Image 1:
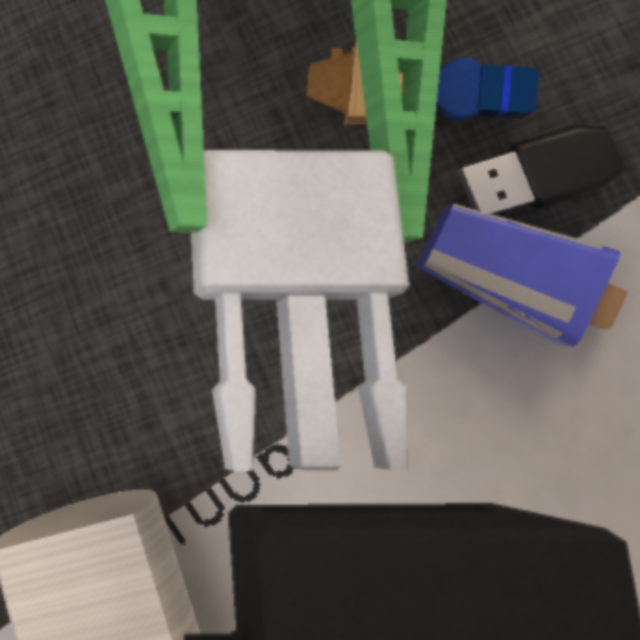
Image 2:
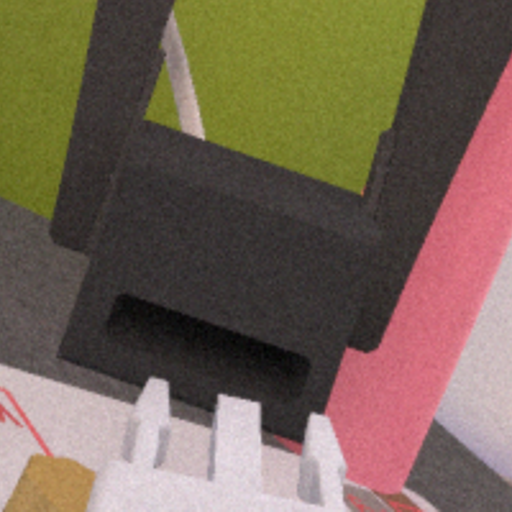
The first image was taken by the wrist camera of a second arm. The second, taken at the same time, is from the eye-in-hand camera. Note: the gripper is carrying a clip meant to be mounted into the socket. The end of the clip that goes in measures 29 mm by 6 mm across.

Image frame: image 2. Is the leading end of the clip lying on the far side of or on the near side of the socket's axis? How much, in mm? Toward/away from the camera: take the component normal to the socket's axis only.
8 mm to the far side

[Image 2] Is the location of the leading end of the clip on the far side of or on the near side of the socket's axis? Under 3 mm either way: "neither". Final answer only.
far side

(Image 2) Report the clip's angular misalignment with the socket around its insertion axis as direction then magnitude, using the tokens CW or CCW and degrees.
CCW 7

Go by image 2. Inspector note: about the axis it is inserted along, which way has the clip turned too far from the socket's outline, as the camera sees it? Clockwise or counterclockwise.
counterclockwise

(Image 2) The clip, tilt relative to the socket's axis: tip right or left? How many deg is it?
1° right

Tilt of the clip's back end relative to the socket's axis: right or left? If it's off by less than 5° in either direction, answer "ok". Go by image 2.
ok

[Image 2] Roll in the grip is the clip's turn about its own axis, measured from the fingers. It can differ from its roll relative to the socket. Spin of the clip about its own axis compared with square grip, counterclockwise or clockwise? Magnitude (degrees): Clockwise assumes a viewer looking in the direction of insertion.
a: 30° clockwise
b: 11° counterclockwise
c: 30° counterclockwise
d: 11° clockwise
d
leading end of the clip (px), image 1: (314, 469)
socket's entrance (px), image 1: (372, 508)
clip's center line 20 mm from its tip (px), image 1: (303, 336)
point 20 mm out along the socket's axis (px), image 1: (356, 365)
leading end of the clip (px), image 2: (234, 418)
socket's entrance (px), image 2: (207, 348)
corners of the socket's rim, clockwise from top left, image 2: (118, 290), (314, 359), (297, 407), (101, 338)
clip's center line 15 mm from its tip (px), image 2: (233, 472)
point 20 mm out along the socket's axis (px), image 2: (203, 410)
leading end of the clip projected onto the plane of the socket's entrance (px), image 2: (234, 402)
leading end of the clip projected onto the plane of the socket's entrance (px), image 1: (318, 505)

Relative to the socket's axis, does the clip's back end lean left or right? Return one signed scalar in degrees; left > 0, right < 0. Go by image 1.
-1
